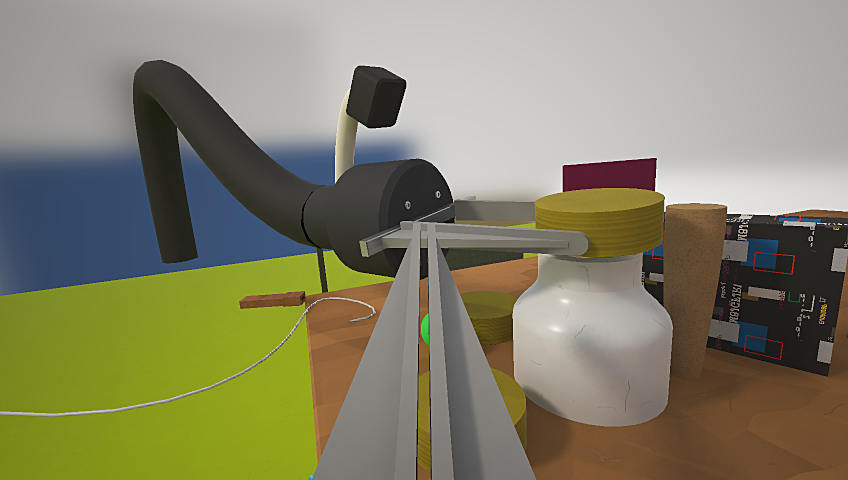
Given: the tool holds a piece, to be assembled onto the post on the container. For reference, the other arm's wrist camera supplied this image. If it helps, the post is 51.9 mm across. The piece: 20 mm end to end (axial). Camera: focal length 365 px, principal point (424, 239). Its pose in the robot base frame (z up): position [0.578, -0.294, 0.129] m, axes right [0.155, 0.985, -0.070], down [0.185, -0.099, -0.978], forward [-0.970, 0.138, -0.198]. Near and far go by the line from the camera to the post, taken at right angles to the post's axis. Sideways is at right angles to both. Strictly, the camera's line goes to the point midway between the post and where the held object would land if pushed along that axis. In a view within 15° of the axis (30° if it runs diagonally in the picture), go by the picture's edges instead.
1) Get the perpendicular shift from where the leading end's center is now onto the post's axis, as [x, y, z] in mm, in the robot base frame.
[-12.7, 4.1, 0.0]

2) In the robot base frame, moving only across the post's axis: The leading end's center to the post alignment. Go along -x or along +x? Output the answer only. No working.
-x

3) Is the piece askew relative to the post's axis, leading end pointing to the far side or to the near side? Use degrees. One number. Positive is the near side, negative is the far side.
-5.2

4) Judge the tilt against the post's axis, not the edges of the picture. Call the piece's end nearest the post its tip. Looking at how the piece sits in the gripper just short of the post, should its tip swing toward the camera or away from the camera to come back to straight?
Its tip should swing 5.2° toward the camera.

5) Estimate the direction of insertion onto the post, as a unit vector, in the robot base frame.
[0.00, 0.00, -1.00]

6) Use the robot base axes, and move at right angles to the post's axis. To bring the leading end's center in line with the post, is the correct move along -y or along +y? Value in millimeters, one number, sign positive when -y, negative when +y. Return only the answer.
-4.1

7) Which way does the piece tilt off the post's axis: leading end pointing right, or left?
right

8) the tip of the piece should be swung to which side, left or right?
left

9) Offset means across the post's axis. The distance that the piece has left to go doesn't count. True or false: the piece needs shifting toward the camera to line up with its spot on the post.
False

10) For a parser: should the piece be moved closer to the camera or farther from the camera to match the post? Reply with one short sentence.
It should be moved farther from the camera.

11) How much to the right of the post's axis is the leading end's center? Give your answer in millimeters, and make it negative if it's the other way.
3.6

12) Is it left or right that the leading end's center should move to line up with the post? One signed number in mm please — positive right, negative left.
-3.6
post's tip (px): (587, 248)
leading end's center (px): (595, 238)
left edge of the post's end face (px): (540, 246)
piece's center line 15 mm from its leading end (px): (595, 209)
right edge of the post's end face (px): (640, 249)
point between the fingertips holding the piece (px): (603, 225)
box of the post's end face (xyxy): [539, 238, 640, 260]
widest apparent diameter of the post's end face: 101 px
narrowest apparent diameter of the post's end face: 21 px
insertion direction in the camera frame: [0.07, 0.98, 0.20]
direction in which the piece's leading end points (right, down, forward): [0.13, 0.95, 0.27]

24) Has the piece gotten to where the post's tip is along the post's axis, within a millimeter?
no
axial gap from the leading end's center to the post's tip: 8.2 mm
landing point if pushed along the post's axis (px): (595, 254)
